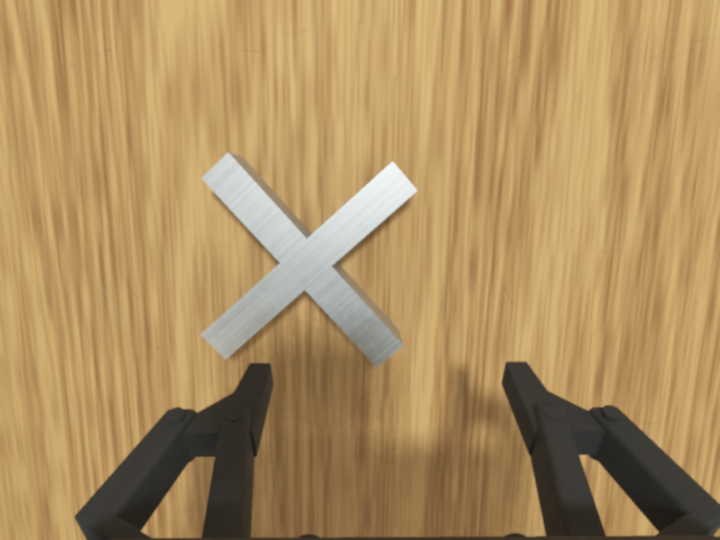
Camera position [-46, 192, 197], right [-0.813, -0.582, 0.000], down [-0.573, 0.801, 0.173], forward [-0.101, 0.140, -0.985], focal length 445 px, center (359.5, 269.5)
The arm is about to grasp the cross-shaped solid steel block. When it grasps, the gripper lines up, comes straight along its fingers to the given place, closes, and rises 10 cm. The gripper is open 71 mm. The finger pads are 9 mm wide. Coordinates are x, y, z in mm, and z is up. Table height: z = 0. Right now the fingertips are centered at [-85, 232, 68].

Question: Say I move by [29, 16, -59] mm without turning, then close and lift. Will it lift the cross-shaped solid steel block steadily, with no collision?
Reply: No.
